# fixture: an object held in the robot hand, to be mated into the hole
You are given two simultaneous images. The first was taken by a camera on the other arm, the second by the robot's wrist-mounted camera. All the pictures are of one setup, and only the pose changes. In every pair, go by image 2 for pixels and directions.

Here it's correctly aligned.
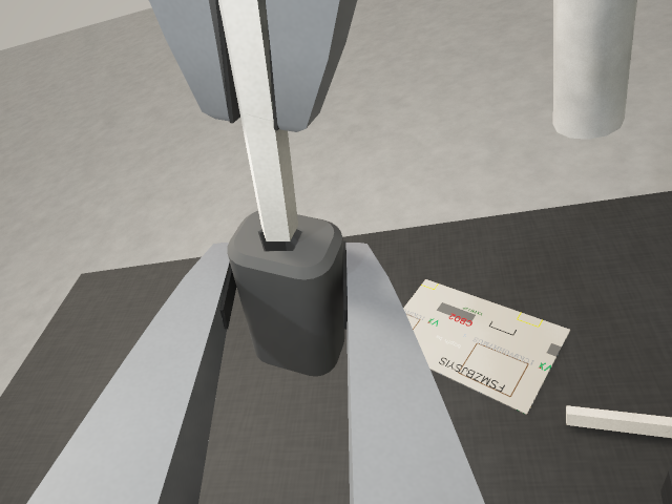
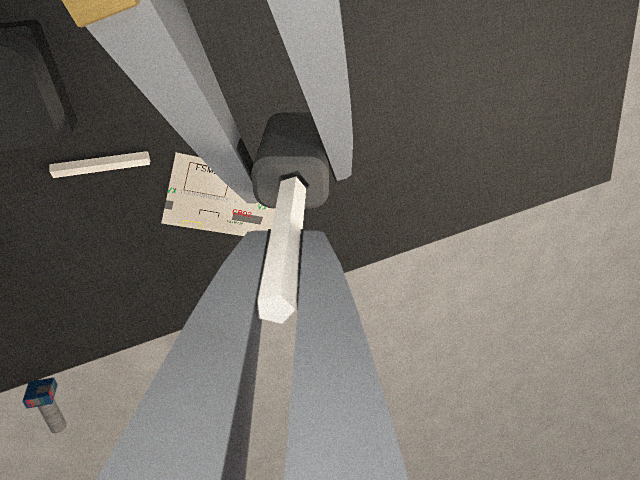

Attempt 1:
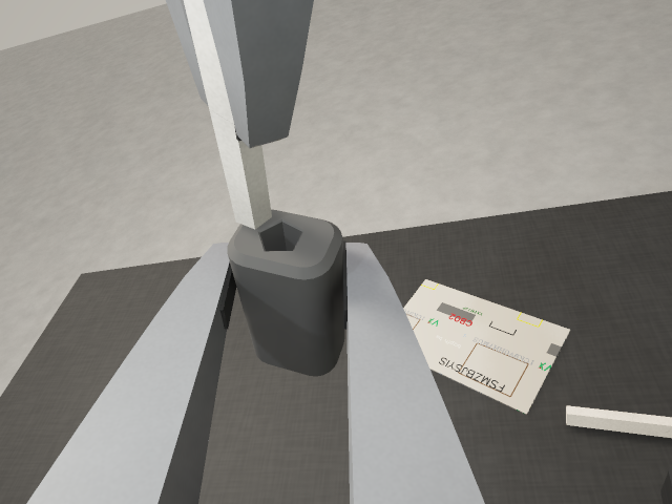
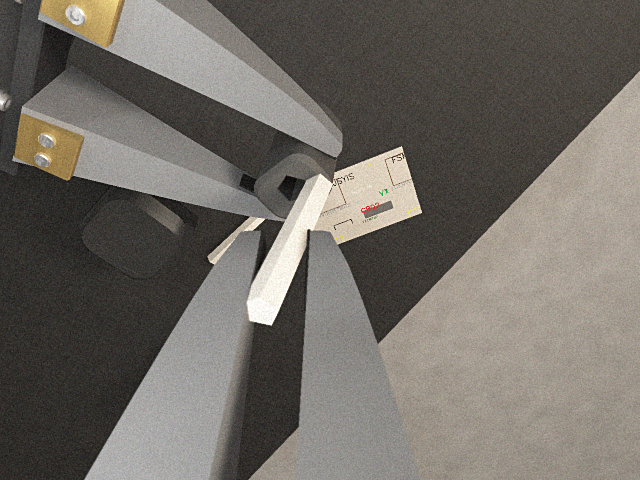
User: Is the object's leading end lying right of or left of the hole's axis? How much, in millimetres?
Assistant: Right, 7.9 mm

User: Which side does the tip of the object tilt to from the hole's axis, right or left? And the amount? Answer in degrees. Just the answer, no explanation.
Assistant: Right, 7 deg

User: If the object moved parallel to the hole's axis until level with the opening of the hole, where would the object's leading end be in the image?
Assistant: (319, 184)

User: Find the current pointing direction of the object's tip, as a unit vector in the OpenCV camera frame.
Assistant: [0.23, -0.57, 0.79]

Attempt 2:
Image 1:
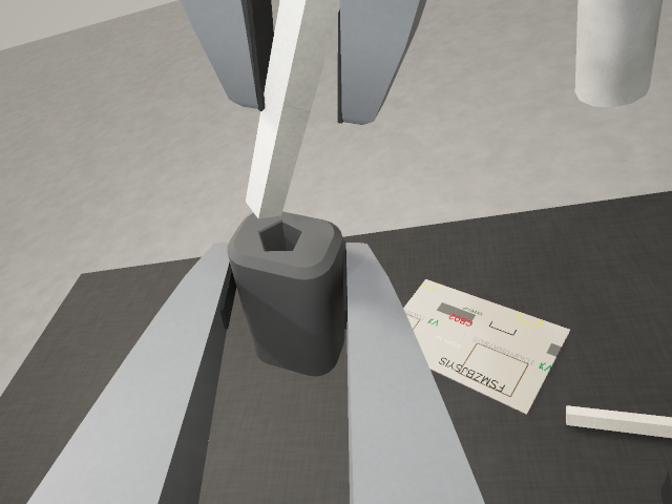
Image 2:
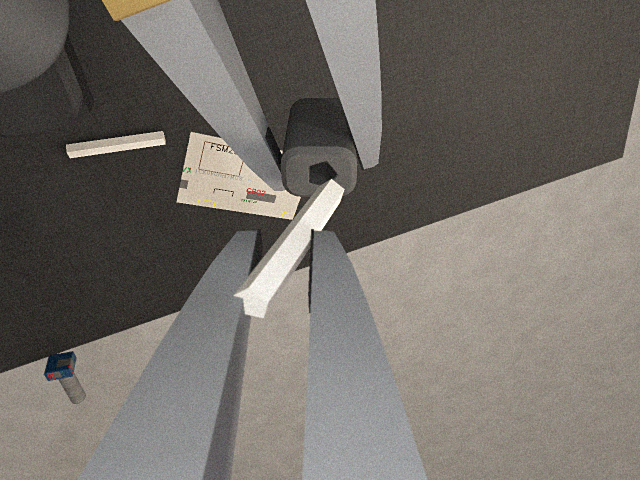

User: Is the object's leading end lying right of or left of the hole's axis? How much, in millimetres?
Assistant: Right, 3.4 mm

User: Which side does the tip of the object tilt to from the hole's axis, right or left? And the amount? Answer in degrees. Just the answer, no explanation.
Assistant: Right, 18 deg

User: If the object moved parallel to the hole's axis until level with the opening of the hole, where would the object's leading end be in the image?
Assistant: (331, 179)

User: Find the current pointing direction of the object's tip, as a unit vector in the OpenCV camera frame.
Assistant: [0.33, -0.50, 0.80]

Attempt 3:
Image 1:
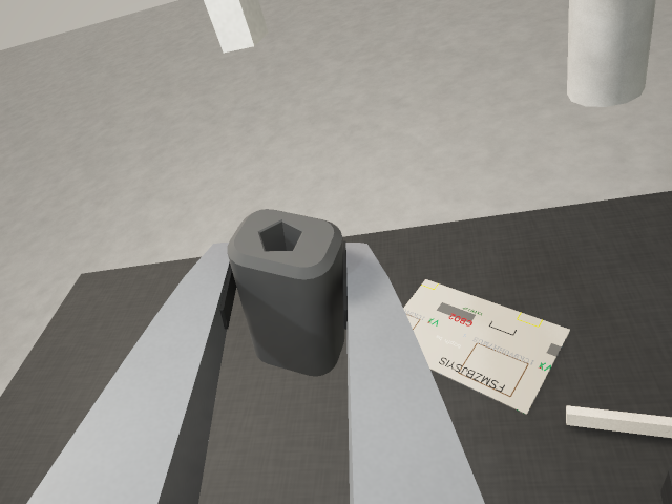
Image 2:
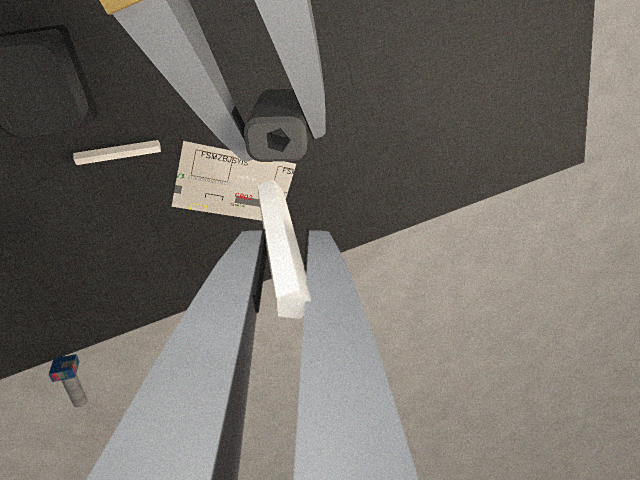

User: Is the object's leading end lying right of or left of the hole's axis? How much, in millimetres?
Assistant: Right, 1.7 mm

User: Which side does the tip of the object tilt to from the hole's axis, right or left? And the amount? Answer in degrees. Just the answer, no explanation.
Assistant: Left, 11 deg

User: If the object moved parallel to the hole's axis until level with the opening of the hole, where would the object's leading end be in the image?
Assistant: (281, 142)

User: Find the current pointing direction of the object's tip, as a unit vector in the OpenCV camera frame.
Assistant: [-0.19, -0.51, 0.84]

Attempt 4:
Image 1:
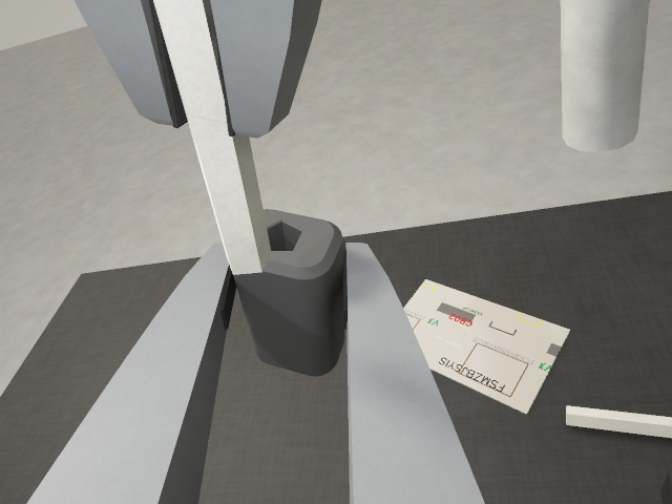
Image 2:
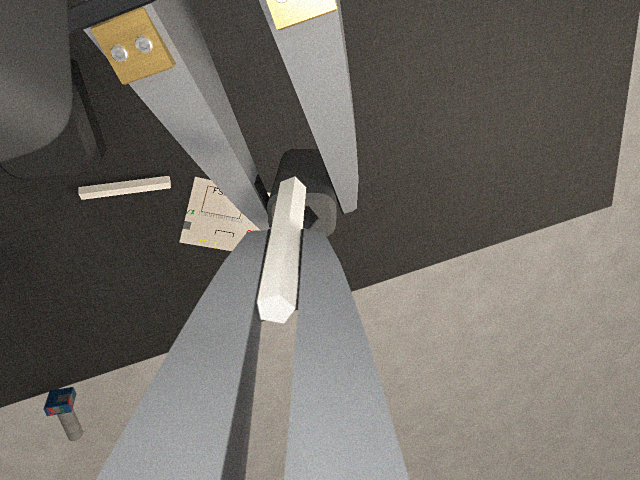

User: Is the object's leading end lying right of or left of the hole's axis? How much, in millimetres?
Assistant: Left, 5.5 mm

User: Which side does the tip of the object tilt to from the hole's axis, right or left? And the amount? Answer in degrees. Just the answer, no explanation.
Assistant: Left, 2 deg

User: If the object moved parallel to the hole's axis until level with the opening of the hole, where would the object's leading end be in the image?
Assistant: (295, 172)

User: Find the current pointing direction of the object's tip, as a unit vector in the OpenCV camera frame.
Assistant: [0.02, -0.54, 0.84]
